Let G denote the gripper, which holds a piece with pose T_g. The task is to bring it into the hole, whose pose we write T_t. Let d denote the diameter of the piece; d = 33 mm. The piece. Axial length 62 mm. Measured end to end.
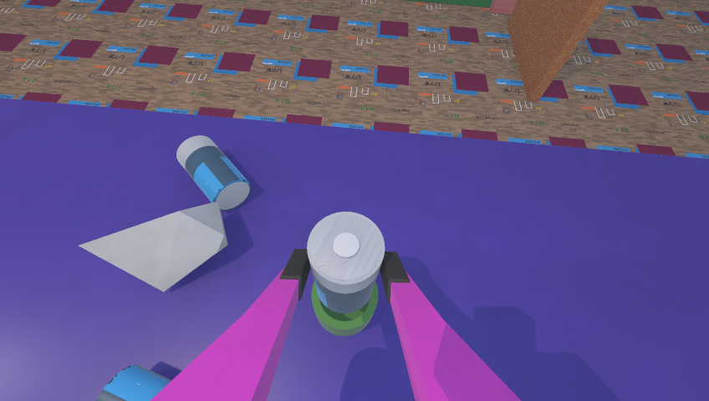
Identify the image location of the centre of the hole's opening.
(344,293)
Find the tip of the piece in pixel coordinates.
(344,284)
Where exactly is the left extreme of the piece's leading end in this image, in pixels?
(316,284)
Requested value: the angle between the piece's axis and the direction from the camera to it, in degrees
15
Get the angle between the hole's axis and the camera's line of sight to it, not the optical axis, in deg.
14
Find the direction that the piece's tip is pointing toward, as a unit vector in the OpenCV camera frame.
[-0.04, 0.49, 0.87]
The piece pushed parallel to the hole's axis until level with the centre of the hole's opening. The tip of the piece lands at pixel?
(344,294)
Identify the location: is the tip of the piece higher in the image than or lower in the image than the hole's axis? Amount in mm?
0.1 mm lower
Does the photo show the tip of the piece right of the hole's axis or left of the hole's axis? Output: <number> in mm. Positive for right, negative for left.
-0.4
